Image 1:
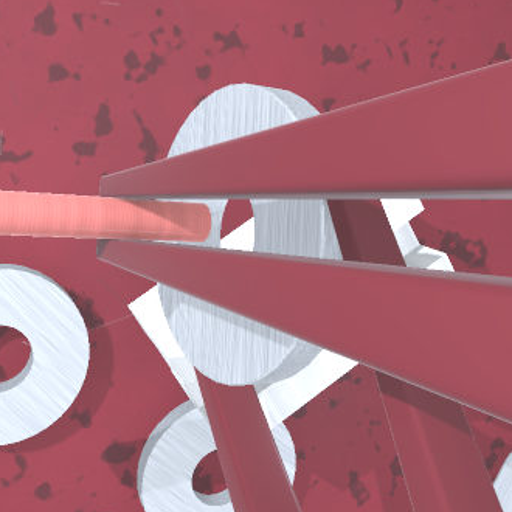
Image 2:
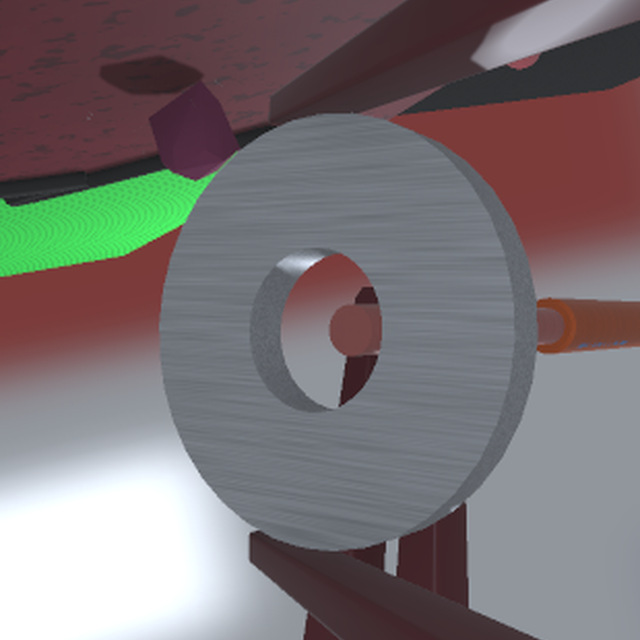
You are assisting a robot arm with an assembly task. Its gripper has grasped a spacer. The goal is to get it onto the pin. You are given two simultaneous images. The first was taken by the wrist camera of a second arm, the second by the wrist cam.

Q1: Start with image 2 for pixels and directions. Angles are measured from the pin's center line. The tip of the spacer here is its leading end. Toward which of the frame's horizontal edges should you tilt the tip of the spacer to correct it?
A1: Toward the top edge
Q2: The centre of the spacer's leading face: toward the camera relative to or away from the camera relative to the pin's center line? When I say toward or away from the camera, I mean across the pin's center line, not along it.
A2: toward
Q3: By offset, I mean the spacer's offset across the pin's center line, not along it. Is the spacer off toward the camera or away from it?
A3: toward
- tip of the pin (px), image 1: (201, 222)
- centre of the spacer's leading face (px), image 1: (221, 232)
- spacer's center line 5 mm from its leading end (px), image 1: (247, 233)
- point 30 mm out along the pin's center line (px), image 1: (353, 230)
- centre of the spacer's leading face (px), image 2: (342, 331)
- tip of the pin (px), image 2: (350, 330)
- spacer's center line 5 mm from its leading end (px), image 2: (315, 330)
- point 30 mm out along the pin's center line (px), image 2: (160, 334)
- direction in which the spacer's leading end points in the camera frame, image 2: [0.59, 0.04, 0.81]
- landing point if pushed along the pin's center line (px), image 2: (360, 331)
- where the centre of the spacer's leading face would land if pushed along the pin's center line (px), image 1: (201, 231)
